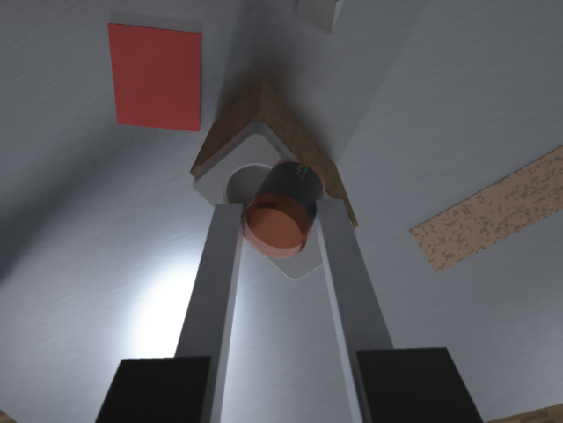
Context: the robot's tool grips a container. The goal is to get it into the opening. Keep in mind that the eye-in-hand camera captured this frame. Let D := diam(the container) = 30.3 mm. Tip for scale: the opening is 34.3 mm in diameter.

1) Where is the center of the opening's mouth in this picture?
(256, 194)
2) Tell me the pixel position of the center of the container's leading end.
(297, 182)
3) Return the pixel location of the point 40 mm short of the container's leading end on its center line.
(275, 226)
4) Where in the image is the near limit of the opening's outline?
(255, 166)
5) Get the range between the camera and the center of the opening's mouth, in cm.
21.6 cm
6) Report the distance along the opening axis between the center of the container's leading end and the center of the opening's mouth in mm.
10.7 mm
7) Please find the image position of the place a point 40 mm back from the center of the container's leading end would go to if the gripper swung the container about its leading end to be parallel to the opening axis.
(302, 221)
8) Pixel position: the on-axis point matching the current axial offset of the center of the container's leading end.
(255, 203)
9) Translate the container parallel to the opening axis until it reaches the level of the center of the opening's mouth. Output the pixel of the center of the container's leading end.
(296, 173)
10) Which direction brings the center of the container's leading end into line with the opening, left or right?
left
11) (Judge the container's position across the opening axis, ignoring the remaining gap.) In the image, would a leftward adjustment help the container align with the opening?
Yes
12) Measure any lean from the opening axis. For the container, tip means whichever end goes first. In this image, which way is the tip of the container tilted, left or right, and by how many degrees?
Right, 17 degrees
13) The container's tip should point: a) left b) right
a
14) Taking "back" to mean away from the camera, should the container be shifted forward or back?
back
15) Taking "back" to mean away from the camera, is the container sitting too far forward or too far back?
too far forward
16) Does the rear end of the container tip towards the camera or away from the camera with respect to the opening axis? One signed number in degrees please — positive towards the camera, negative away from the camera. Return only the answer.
-5
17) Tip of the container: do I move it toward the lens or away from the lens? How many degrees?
Away from the lens, 5°
